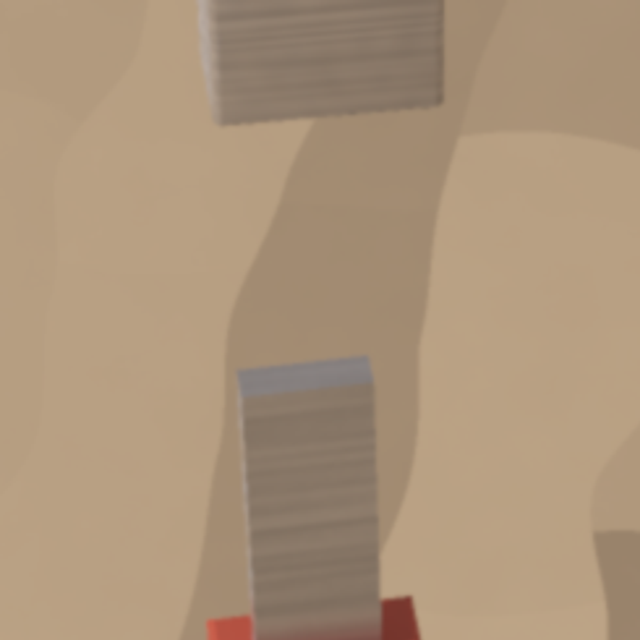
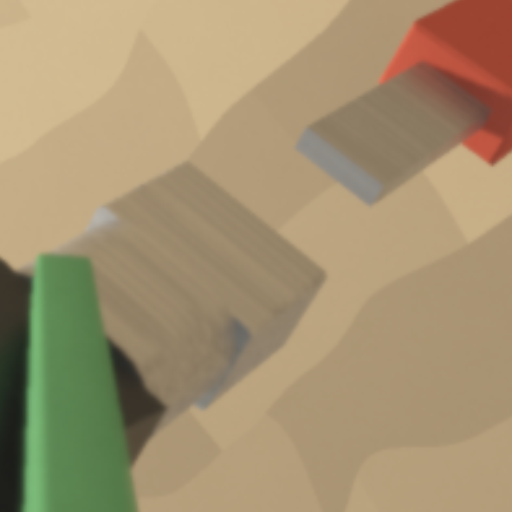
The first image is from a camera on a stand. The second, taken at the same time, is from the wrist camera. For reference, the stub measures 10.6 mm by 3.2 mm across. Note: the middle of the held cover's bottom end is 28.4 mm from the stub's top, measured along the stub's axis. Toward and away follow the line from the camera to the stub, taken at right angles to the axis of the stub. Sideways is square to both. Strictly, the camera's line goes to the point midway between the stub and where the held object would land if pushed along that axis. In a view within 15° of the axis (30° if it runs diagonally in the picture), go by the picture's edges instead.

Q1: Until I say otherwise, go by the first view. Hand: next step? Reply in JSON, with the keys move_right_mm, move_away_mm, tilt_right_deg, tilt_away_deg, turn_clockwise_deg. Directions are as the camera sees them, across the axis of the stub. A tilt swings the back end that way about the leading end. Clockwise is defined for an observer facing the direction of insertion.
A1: {"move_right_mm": -2.2, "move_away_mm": -2.4, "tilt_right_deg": -1, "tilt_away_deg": -2, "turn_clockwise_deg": 0}
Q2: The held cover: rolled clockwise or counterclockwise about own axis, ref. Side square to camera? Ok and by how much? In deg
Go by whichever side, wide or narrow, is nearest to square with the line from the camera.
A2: 7° counterclockwise
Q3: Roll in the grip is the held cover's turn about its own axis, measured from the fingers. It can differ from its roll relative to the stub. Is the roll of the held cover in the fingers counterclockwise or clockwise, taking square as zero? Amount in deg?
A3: 22° clockwise
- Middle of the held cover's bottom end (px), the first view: (321, 78)
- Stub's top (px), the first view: (305, 376)
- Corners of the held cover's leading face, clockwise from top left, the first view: (199, 49), (425, 29), (445, 108), (213, 129)
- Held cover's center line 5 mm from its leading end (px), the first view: (320, 25)
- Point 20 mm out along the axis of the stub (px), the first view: (296, 185)
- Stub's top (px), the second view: (338, 166)
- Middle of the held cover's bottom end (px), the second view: (233, 252)
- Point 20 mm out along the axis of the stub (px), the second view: (248, 224)
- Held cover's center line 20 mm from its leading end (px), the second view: (122, 326)
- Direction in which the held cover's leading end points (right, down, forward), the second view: [0.59, -0.16, 0.79]
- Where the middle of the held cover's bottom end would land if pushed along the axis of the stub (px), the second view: (365, 165)
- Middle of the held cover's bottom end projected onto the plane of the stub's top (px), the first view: (332, 354)
